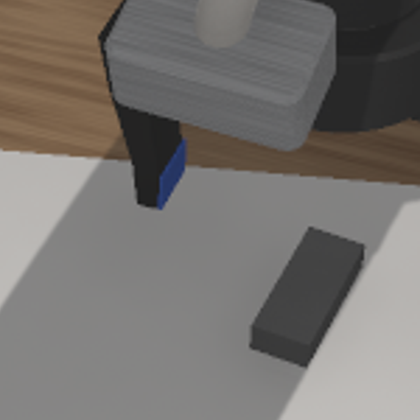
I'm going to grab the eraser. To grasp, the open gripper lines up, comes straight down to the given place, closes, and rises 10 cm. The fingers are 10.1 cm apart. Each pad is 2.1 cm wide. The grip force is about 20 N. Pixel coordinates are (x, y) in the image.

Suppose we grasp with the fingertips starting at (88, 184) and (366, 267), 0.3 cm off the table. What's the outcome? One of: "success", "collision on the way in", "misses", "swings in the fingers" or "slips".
slips
